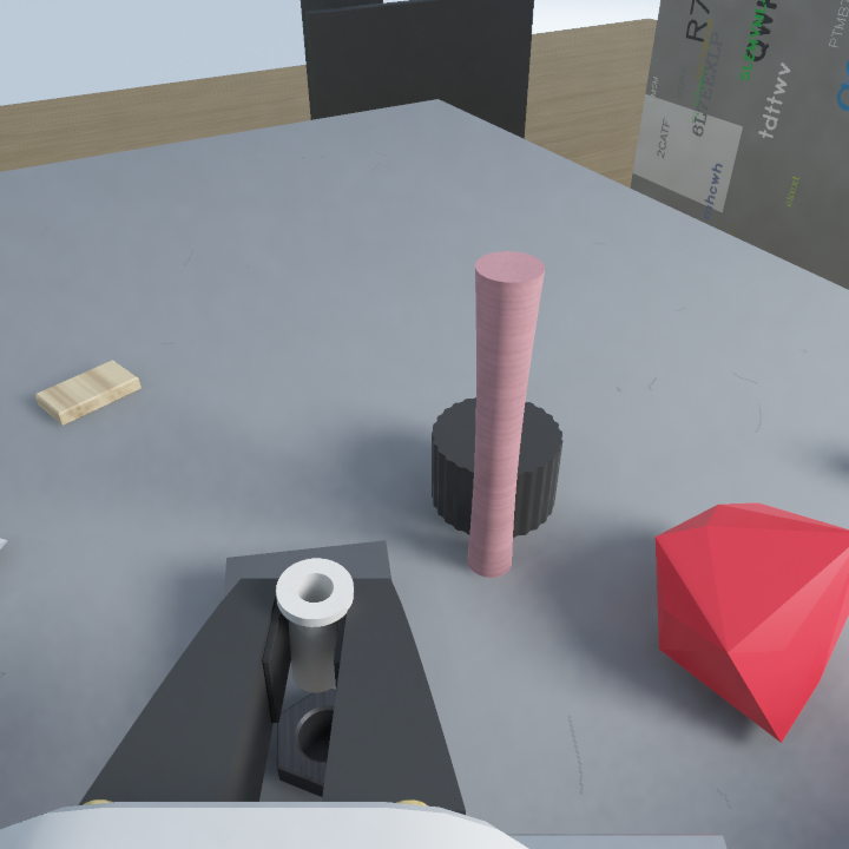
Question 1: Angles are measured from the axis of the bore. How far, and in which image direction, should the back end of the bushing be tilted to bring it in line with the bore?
4° to the left
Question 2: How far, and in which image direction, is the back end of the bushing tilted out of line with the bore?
4° to the right
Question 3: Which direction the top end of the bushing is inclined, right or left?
It is inclined to the right.
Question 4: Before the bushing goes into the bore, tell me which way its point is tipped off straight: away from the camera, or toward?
Away
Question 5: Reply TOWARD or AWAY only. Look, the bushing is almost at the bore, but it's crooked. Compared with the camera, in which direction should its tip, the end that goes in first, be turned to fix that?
TOWARD
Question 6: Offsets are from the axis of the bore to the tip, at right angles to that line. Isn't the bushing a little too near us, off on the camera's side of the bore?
Yes
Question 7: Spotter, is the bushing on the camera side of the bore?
Yes
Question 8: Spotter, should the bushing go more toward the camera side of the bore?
No
